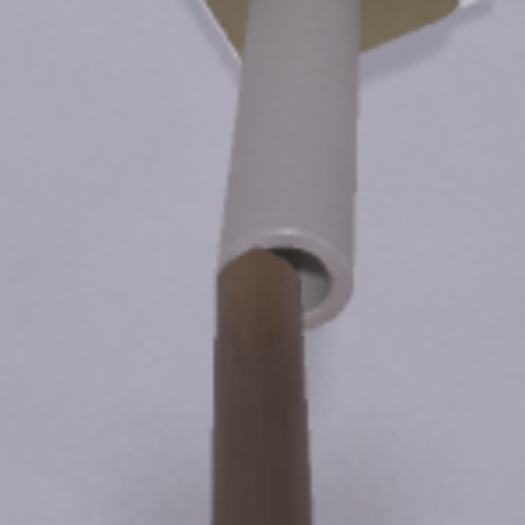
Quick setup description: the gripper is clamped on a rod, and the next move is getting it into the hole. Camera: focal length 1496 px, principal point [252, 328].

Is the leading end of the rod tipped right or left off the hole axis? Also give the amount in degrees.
4° left

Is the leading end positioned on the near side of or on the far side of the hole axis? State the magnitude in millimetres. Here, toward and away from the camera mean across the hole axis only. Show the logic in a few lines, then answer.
Leading end at [257, 257], hole at [284, 284]
Gap along the axis ≈ 8.6 mm
Pushed straight in, it lands at [263, 196]
Its miss has a component of 86.6 px to the near side
Scale that way ≈ 8.17 px/mm
Offset = 86.6 / 8.17 = 10.6 mm
Answer: 10.6 mm to the near side

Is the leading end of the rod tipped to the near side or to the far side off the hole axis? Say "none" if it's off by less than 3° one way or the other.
Far side

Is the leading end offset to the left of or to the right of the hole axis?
Left
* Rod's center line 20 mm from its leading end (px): [260, 409]
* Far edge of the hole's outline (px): [280, 318]
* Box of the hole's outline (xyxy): [237, 249, 330, 319]
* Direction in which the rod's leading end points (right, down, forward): [-0.01, -0.62, 0.78]
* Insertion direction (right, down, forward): [0.07, -0.68, 0.73]
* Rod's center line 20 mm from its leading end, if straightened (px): [241, 424]
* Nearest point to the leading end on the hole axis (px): [279, 346]
